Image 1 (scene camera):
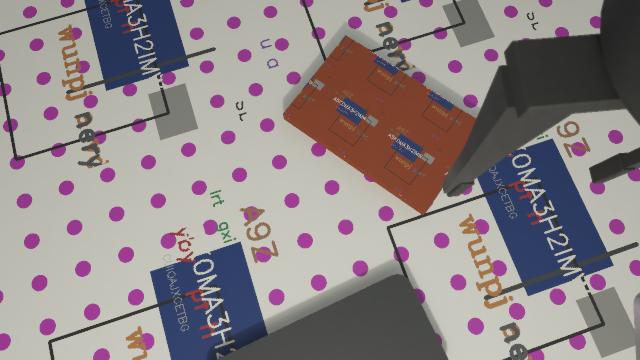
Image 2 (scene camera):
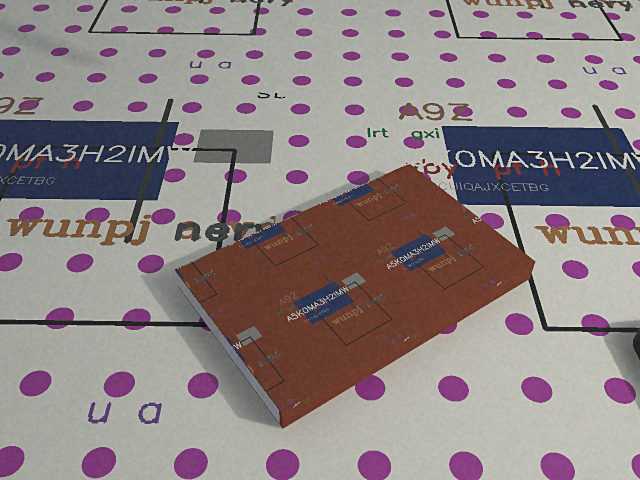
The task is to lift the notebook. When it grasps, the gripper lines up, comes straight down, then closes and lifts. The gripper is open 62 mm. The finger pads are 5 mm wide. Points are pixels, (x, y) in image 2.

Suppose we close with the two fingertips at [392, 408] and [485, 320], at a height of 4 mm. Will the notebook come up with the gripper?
No.
